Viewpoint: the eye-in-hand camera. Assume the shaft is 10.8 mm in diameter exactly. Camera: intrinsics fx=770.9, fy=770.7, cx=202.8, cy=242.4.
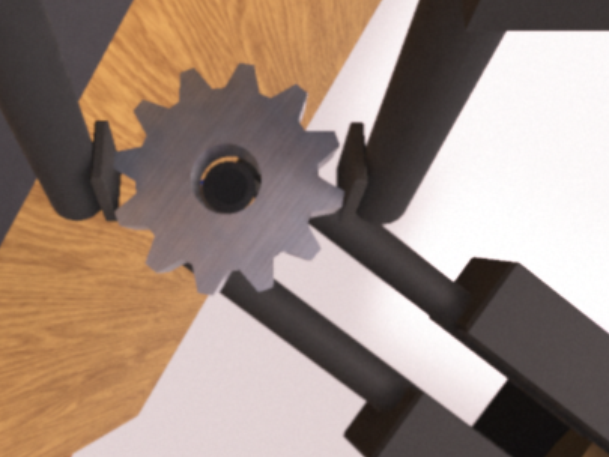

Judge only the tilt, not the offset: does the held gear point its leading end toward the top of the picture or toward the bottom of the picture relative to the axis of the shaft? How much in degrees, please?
0°

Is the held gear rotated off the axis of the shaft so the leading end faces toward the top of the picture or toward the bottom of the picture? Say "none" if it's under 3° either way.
none

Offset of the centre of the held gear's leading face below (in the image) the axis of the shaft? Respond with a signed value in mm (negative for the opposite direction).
0.7

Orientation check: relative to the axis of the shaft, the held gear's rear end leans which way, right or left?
left

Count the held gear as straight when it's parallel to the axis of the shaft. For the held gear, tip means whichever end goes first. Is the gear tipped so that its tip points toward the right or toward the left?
Its tip points toward the right.

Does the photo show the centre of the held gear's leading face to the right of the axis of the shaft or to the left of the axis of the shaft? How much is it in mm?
0.0 mm
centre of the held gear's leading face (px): [231, 188]
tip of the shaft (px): [229, 186]
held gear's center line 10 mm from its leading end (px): [228, 183]
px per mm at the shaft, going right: 5.0
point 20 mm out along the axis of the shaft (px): [237, 175]
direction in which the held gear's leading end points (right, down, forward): [0.09, 0.02, 1.00]

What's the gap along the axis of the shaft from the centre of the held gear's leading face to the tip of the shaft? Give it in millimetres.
Unclear from nearly end-on: about 0 to 10 mm. A look from the side would settle it.
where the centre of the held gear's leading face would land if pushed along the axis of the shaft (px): [229, 190]
